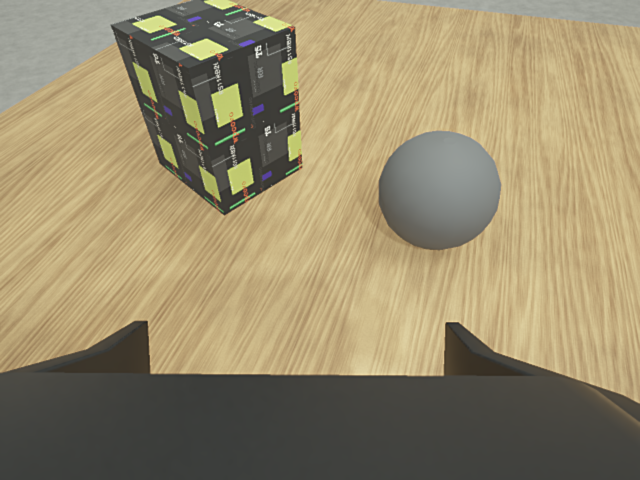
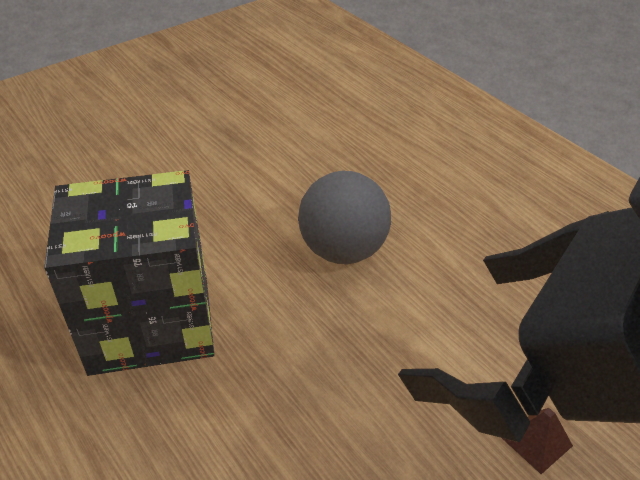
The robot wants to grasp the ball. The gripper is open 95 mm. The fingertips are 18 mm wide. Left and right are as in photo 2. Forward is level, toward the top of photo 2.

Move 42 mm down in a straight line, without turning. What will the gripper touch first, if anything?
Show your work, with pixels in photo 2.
Path of the gripper's tip: (453, 323) to (444, 368)
Height above the table: 70 mm to 28 mm
Nothing is in the way.
Answer: Nothing
